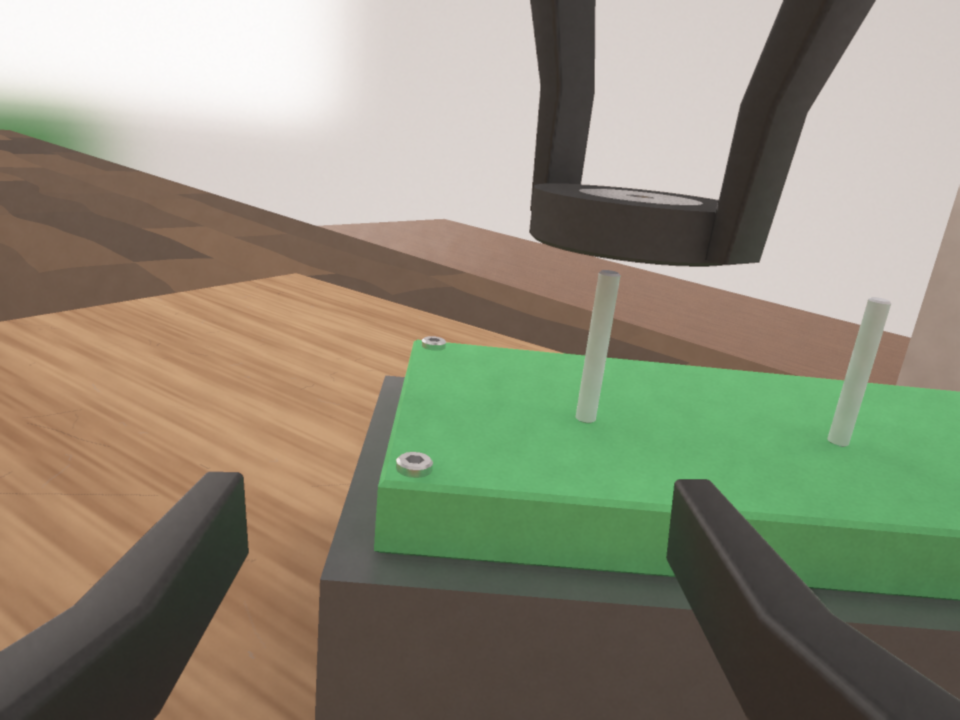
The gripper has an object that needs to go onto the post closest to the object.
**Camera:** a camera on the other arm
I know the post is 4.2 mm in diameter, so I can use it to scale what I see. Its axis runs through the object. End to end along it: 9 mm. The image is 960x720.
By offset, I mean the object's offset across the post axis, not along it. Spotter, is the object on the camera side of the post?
Yes
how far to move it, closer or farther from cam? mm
farther, 3.7 mm
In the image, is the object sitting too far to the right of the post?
Yes
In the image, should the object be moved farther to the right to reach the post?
No
